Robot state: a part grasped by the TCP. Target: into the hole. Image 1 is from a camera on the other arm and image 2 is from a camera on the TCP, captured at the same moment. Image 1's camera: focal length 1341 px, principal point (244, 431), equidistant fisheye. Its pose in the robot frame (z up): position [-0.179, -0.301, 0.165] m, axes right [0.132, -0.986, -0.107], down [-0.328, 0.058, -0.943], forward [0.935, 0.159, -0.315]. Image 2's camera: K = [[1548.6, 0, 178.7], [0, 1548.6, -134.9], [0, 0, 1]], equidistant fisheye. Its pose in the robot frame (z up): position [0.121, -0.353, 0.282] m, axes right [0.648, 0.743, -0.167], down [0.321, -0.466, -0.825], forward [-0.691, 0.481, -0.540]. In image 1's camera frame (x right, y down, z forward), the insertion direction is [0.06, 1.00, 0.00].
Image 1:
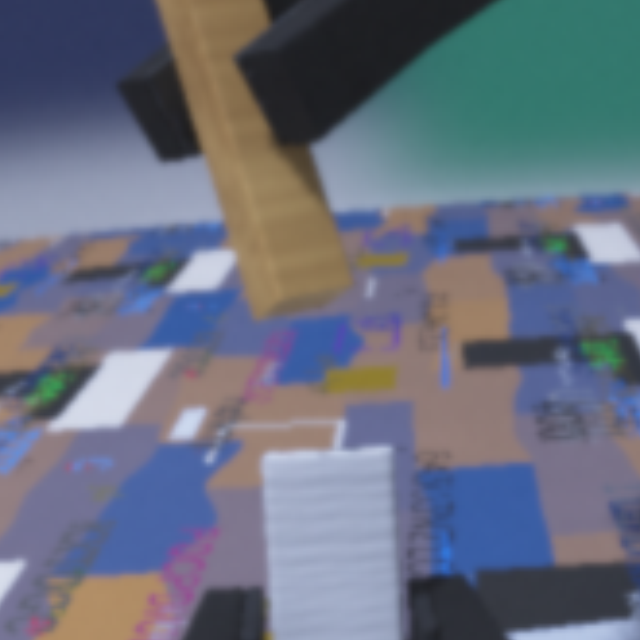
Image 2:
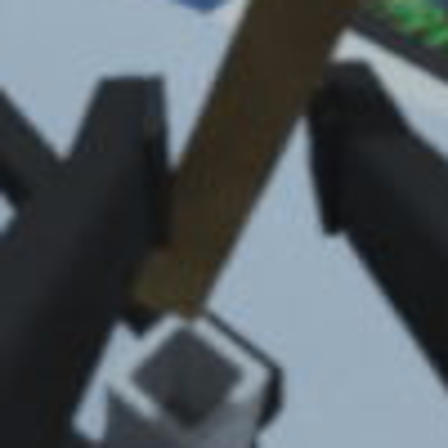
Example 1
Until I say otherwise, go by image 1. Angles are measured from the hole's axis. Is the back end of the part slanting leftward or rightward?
It slants leftward.

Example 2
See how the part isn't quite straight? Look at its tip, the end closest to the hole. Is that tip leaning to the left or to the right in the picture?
Right

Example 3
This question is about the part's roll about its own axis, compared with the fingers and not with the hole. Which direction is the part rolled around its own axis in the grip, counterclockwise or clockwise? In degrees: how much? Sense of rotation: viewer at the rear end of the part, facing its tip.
20.1° clockwise

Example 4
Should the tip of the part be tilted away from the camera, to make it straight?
Yes

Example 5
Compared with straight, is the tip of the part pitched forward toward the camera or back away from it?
The tip is pitched forward toward the camera.

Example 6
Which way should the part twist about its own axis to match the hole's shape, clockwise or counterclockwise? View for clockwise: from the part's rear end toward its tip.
Clockwise

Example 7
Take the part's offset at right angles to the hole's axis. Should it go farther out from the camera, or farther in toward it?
Farther out from the camera, 6 mm.

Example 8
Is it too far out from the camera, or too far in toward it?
Too far in toward the camera, 6 mm.
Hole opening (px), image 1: (327, 451)
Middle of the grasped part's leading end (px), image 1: (303, 303)
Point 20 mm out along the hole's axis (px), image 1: (318, 308)
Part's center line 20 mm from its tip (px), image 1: (261, 167)
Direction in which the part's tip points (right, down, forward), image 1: [0.28, 0.96, -0.10]
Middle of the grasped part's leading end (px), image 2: (170, 279)
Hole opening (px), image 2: (187, 376)
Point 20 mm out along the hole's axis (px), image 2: (195, 317)
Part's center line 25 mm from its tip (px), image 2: (221, 170)
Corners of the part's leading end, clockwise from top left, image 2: (145, 233), (219, 265), (196, 326), (119, 293)
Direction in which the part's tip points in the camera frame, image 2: [-0.26, 0.74, 0.63]
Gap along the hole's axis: 20 mm
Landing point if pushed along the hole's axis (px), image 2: (164, 341)
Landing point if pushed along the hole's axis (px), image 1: (313, 452)

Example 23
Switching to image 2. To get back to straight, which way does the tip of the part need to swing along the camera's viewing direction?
Away from the camera
